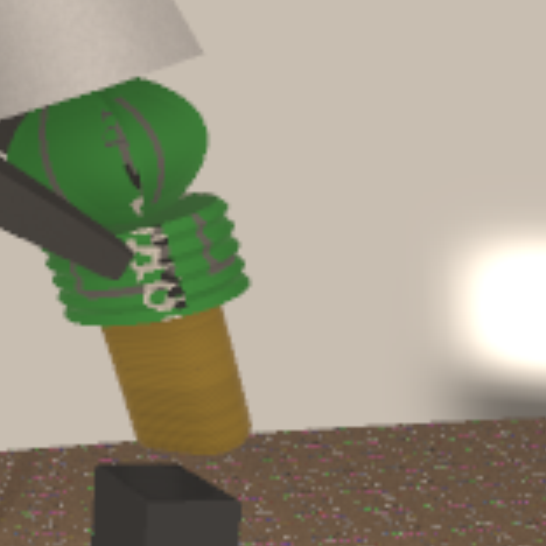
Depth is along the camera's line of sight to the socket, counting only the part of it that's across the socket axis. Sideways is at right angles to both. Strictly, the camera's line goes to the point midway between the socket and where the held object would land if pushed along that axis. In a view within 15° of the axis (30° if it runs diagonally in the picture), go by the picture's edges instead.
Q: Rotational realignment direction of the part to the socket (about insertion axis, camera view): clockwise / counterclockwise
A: clockwise
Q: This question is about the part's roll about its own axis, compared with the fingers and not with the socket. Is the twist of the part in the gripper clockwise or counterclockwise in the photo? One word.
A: clockwise
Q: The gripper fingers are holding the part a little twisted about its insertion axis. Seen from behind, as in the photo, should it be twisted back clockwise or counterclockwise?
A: Counterclockwise
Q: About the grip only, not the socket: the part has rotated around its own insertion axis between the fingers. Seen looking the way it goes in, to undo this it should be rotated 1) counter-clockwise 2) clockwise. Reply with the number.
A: 1
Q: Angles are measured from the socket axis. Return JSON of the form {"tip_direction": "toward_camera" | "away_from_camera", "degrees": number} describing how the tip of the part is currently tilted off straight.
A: {"tip_direction": "away_from_camera", "degrees": 16}
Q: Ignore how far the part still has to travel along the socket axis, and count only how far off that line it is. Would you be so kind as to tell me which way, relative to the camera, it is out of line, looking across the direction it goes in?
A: Away from the camera
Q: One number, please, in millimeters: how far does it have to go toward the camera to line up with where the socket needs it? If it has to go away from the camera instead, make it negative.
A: +8.1 mm
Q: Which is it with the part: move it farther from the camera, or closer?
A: Move it closer to the camera, 8.1 mm.
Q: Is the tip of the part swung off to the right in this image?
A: Yes.
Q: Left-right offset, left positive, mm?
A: -3.7 mm
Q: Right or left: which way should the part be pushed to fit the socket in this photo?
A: It should be pushed to the left.
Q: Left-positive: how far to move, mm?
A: 3.7 mm
